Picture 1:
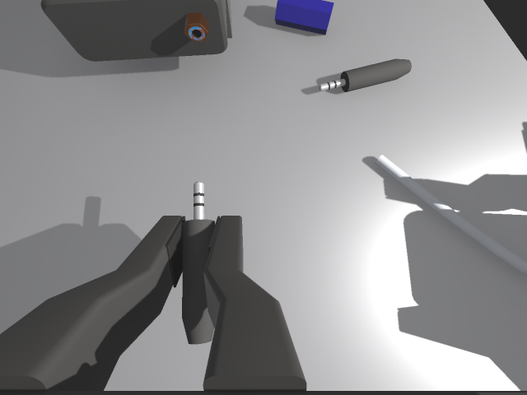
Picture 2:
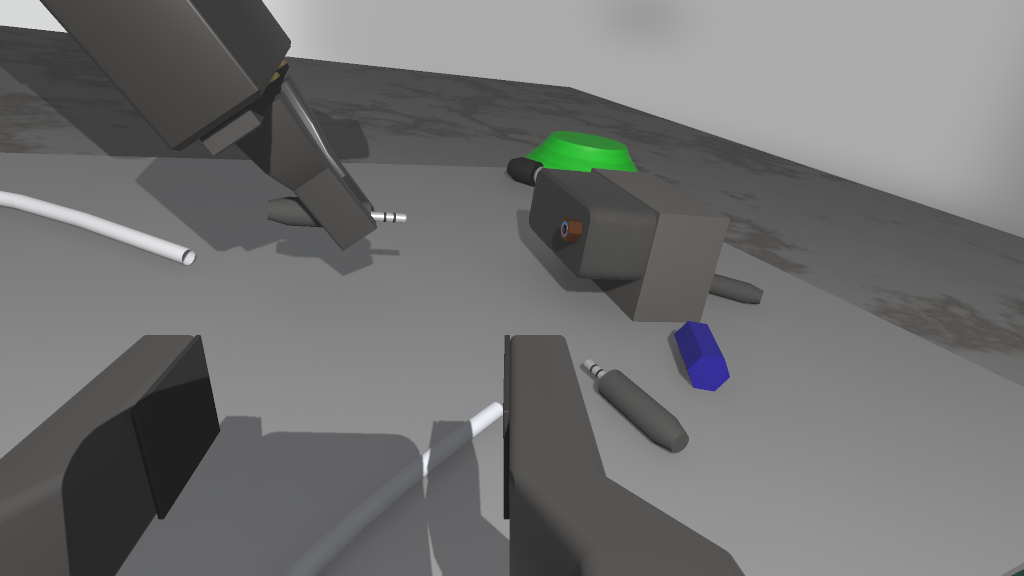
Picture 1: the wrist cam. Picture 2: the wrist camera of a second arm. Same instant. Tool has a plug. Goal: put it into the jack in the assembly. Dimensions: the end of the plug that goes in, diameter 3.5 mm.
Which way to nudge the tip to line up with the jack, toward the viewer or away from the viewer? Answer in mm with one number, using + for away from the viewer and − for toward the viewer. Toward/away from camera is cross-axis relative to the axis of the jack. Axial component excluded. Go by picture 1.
0.5
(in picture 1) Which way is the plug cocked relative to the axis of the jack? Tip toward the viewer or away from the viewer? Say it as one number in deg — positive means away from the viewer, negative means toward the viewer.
0.0
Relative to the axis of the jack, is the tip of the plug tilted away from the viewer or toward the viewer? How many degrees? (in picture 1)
0.0 deg
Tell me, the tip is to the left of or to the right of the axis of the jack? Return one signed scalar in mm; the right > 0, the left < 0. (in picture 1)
0.3
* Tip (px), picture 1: (198, 182)
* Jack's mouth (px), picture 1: (196, 33)
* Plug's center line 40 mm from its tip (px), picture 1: (199, 306)
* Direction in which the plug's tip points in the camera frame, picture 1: [-0.07, -0.96, 0.28]
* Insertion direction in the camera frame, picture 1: [-0.07, -0.96, 0.28]
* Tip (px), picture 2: (406, 218)
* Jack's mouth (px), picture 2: (564, 229)
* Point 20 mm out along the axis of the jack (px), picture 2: (518, 226)
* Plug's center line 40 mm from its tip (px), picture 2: (296, 211)
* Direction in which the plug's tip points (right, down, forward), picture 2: [0.94, 0.03, 0.33]
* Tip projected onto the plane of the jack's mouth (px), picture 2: (565, 228)
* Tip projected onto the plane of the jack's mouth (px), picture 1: (197, 32)
